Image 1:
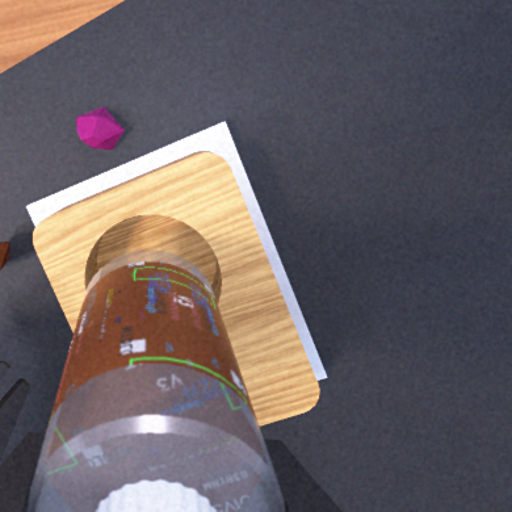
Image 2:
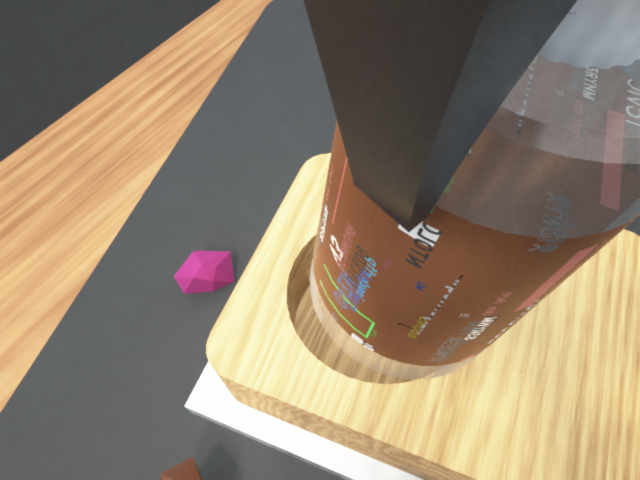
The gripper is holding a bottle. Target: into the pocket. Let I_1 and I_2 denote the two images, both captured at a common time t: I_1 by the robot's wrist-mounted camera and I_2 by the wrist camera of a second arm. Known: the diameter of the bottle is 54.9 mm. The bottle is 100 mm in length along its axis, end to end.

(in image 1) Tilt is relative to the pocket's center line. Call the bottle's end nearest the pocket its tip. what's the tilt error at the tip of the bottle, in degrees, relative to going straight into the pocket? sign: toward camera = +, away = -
+6°
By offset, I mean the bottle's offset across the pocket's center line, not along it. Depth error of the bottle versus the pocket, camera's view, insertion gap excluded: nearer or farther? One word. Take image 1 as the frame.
farther
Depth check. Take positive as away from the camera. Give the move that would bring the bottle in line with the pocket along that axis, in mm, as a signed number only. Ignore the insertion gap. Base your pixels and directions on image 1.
-7.7
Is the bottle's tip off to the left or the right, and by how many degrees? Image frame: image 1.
The left, 6°
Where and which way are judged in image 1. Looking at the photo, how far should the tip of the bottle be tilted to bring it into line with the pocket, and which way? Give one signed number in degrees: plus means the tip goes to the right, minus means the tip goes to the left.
6°
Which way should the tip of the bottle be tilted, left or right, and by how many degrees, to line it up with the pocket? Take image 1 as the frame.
Right, 6 degrees
